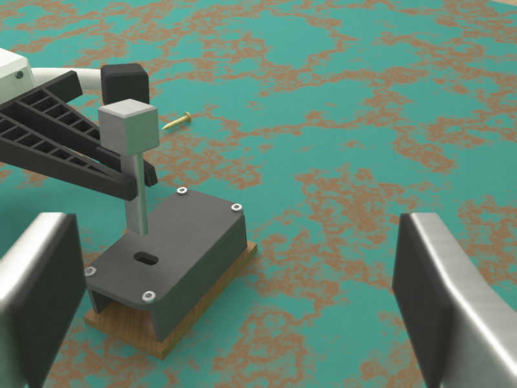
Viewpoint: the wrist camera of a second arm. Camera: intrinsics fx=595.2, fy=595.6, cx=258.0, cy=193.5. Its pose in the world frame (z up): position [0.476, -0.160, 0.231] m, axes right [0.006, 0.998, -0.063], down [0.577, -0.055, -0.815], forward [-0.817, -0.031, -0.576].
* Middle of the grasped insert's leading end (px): [137, 229]
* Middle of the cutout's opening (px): [145, 258]
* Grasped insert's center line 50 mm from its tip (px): [129, 133]
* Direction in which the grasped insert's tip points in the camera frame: [-0.02, 0.90, 0.44]
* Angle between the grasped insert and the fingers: 87°
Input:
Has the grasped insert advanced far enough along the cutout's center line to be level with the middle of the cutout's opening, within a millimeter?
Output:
No
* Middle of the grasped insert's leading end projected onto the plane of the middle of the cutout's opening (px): [144, 259]
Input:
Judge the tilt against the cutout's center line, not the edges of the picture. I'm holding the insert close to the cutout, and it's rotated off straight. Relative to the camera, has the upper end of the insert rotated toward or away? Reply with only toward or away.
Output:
away
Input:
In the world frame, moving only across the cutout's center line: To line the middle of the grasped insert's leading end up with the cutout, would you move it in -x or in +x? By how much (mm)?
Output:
-x, 1.3 mm
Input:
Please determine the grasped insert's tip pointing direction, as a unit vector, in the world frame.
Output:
[0.16, -0.08, -0.98]
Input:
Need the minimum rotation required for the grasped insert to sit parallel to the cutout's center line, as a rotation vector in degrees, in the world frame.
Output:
[5, 9, 0]
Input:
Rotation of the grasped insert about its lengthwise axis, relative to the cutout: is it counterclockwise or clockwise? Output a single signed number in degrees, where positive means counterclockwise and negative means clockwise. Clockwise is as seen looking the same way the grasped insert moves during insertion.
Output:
-9
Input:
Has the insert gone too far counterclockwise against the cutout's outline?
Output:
No
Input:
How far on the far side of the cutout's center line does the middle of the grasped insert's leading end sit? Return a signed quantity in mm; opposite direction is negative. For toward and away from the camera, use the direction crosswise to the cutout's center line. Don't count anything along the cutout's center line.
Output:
-1.1
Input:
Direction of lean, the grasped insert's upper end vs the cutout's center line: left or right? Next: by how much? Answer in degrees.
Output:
Right, 7°
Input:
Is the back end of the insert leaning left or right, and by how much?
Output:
Right, 7°
